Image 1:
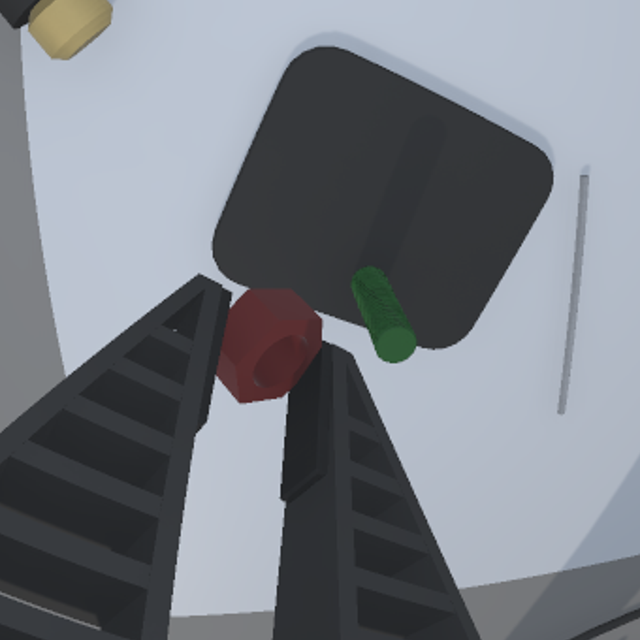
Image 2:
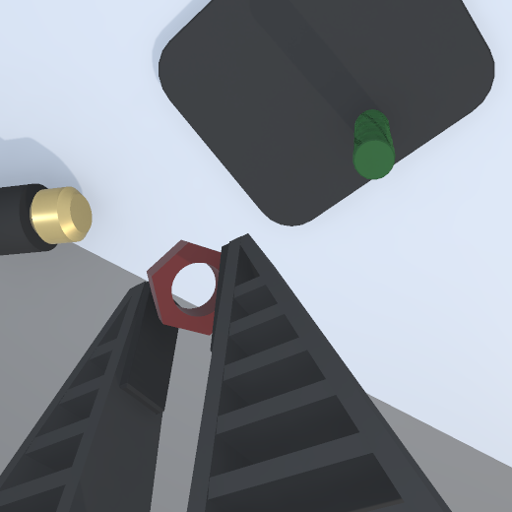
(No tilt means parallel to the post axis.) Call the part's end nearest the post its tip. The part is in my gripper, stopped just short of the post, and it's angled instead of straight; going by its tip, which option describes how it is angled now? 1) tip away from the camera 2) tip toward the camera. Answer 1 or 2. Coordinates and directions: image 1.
2

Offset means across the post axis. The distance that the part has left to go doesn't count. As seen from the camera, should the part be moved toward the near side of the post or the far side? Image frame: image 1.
far

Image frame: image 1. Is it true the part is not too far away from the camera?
Yes

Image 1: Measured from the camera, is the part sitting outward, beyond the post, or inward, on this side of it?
Inward

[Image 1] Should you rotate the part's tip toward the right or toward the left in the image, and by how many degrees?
Toward the right, 25.2°

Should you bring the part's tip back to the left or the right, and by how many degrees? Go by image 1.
The right, 25.2°

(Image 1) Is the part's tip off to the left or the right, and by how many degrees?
The left, 25.2°

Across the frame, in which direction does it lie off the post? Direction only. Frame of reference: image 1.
left
